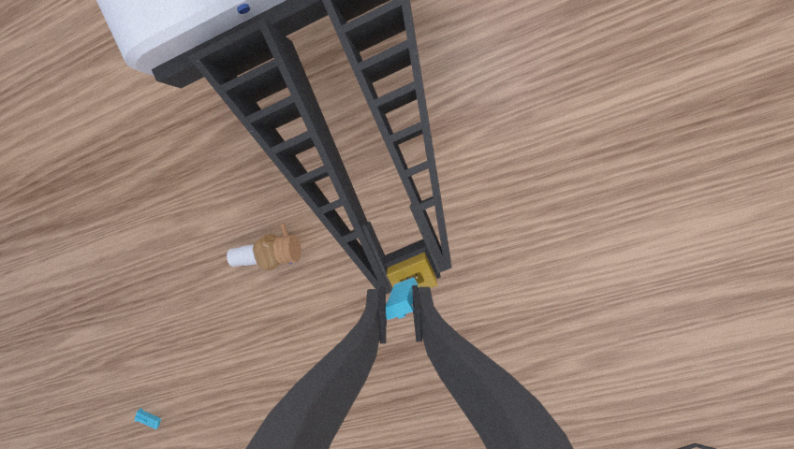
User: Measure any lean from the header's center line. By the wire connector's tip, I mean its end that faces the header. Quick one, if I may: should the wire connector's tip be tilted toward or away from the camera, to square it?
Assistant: Away
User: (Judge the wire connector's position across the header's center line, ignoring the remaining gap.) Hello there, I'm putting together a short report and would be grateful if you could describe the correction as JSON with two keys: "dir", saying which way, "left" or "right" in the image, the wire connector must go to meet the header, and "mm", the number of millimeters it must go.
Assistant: {"dir": "right", "mm": 2.3}
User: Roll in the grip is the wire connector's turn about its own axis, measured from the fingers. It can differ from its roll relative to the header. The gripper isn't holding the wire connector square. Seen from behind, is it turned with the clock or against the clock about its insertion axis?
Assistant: It's turned against the clock.
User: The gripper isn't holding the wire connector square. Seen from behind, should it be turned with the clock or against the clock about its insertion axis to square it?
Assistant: It should be turned with the clock.
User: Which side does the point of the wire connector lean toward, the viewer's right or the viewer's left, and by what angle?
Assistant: The viewer's right, 9.6°
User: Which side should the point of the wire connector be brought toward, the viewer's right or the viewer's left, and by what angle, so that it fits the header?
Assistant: The viewer's left, 9.6°
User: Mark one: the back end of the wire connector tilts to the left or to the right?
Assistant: left
